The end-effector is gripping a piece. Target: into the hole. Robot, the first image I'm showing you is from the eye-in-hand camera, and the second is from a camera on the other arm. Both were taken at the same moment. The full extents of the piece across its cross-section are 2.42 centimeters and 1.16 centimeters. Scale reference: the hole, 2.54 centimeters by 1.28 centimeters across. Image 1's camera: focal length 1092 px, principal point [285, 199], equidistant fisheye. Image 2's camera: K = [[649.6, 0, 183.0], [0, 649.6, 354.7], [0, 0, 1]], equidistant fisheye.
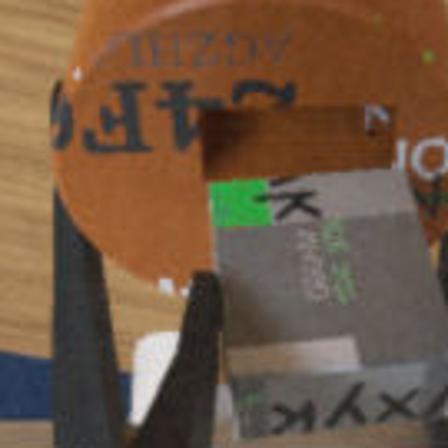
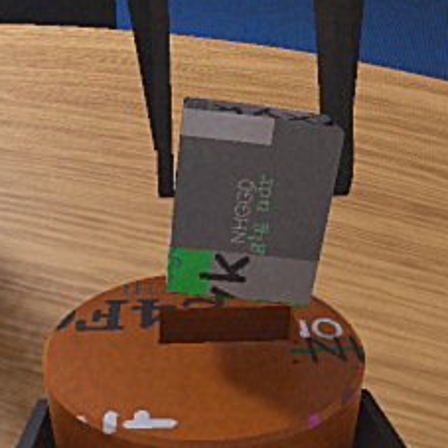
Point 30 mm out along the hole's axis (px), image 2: [229, 165]
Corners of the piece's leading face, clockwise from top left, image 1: [212, 183], [398, 168], [392, 229], [215, 244]
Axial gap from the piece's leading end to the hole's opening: 9 mm
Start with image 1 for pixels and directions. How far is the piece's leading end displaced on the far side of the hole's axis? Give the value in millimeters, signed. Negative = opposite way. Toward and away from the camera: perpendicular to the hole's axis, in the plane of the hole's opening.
+3
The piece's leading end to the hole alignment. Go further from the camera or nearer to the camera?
Nearer
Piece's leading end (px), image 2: [235, 285]
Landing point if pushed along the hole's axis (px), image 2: [234, 330]
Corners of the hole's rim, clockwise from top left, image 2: [159, 309], [290, 305], [302, 340], [158, 344]
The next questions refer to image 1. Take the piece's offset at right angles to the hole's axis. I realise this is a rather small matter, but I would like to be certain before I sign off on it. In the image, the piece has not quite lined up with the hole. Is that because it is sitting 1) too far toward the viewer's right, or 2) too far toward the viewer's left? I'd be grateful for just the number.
1
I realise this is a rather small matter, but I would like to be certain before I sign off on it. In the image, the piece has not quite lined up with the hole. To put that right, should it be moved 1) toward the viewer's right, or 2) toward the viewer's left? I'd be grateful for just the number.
2
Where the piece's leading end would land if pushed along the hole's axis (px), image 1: [304, 159]
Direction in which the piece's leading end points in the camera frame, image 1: [-0.13, -0.67, 0.73]
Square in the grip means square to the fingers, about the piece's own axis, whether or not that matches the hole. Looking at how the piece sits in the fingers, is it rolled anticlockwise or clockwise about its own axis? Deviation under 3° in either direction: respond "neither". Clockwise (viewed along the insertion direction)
neither
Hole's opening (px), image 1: [297, 145]
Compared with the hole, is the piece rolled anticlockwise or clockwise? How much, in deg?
1° clockwise
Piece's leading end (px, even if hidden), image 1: [305, 207]
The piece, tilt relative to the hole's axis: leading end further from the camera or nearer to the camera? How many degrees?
0°
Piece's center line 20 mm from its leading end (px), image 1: [330, 326]
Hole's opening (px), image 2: [228, 323]
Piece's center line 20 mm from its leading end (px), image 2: [252, 175]
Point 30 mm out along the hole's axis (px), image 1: [299, 319]
